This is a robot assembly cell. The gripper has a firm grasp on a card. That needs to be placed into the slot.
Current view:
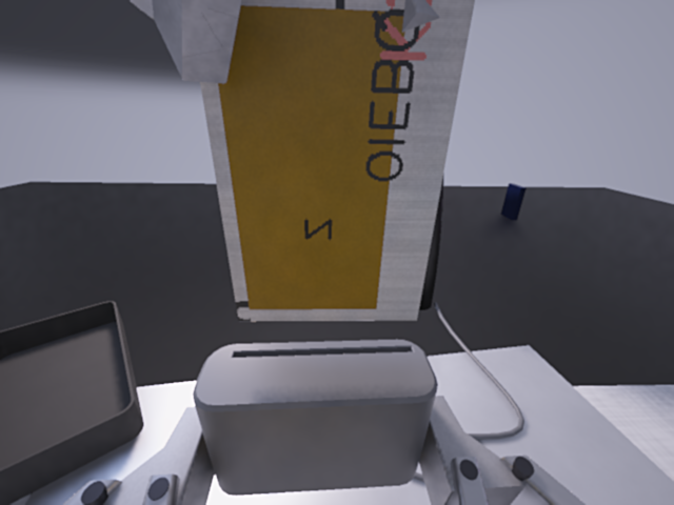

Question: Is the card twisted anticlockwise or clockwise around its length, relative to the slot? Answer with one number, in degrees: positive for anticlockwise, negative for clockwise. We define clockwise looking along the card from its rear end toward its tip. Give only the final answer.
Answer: -2
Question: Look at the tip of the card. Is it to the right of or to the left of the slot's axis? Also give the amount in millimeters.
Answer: 1.2 mm right
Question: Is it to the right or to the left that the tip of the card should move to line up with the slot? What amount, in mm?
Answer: 1.2 mm left
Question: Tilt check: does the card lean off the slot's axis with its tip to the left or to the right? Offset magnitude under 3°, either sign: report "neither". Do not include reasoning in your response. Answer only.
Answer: neither
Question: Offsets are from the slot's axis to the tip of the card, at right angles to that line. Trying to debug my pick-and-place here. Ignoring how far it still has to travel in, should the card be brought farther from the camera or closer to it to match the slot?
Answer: Closer
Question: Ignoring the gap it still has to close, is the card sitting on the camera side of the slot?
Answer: No
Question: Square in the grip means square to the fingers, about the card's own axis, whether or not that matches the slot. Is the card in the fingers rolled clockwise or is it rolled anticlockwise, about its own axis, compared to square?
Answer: clockwise
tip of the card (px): [328, 320]
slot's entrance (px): [324, 351]
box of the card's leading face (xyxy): [243, 318, 412, 321]
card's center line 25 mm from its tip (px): [329, 246]
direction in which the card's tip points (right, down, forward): [-0.02, 0.90, 0.44]
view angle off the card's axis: 51°
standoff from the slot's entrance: 9.4 mm
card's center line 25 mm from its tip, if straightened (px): [329, 246]
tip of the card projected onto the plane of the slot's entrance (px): [328, 343]
